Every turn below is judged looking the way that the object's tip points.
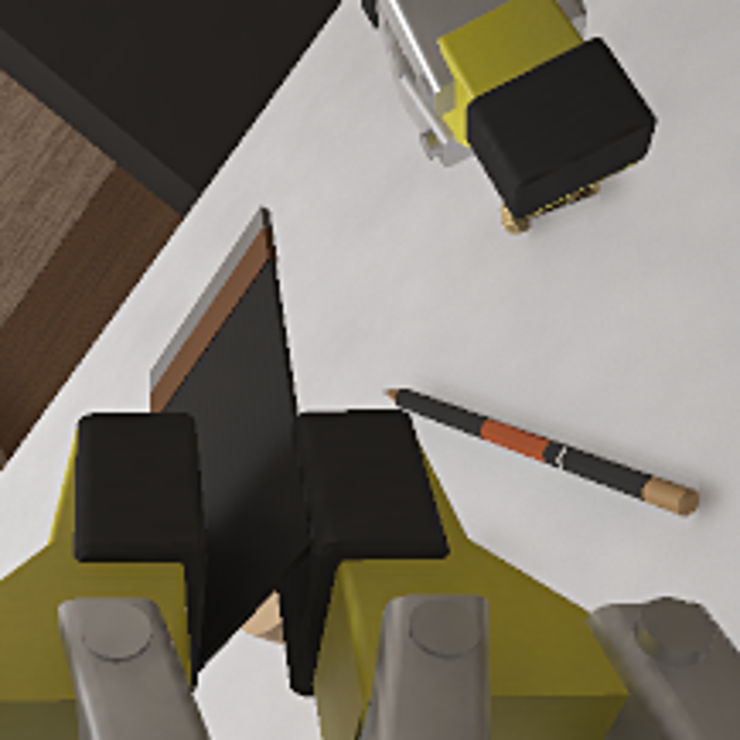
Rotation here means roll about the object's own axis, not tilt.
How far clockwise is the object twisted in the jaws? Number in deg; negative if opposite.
+27
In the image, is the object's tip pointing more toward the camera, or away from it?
away
